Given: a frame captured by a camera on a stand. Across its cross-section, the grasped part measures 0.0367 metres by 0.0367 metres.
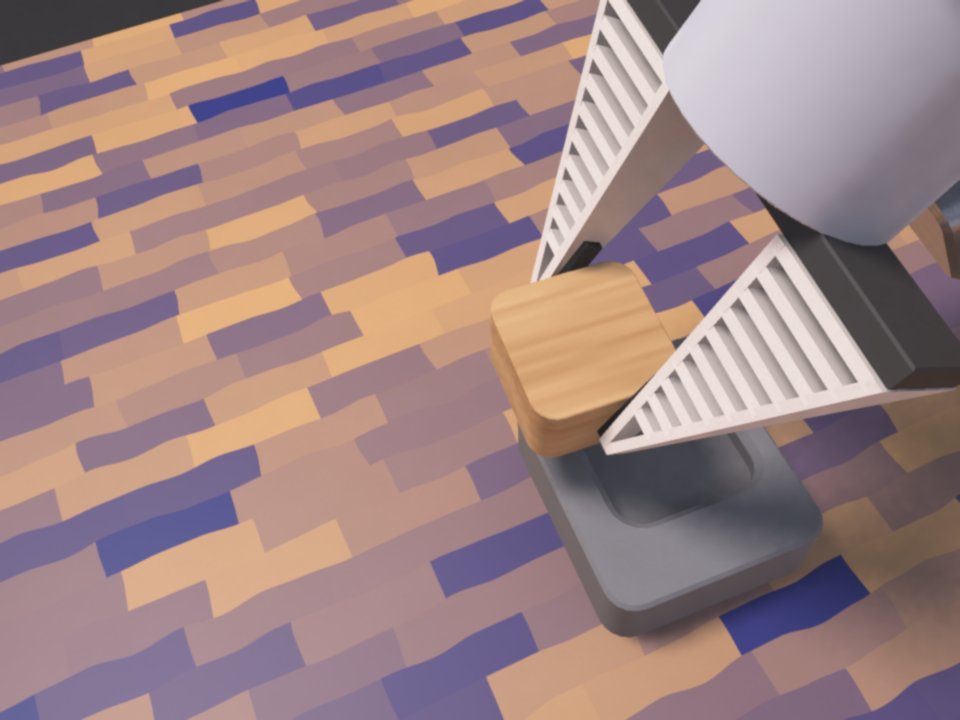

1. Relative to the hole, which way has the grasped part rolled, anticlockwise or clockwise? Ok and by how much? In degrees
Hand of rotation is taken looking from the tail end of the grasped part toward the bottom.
clockwise, 1.5°
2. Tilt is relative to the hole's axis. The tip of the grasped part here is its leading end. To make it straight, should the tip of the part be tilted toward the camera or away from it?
The tip should be tilted 4.1° toward the camera.
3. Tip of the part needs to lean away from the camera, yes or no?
No
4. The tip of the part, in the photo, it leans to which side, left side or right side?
left
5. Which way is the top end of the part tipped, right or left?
It's tipped right.
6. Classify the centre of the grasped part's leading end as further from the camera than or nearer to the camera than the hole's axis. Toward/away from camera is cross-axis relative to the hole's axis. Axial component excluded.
further
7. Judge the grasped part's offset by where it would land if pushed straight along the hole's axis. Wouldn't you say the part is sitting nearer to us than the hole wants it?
No
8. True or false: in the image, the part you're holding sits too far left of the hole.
True
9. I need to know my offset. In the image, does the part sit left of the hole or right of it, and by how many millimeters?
Left of it, 23.5 mm
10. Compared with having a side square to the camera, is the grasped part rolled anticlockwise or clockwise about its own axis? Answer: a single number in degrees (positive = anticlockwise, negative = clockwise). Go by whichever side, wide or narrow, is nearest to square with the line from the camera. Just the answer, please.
31.6
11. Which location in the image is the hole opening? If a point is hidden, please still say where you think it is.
(661, 439)
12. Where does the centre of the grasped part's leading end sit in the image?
(576, 379)
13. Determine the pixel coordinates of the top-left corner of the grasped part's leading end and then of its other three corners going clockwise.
(483, 341), (614, 301), (675, 418), (535, 464)
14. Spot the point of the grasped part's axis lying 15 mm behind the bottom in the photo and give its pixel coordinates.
(582, 347)
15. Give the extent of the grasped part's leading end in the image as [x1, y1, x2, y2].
[483, 301, 675, 464]
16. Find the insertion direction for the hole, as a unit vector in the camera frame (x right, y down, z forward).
[0.04, 0.58, 0.81]
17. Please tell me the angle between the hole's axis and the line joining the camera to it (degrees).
31.5°
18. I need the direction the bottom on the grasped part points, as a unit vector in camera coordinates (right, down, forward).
[0.00, 0.51, 0.86]
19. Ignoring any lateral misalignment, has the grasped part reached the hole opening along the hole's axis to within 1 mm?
no
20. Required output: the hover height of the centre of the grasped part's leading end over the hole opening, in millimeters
17.2 mm
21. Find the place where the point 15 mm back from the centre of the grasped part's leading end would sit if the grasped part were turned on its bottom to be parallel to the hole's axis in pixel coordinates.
(579, 343)
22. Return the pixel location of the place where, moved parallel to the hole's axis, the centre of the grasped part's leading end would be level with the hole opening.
(574, 415)
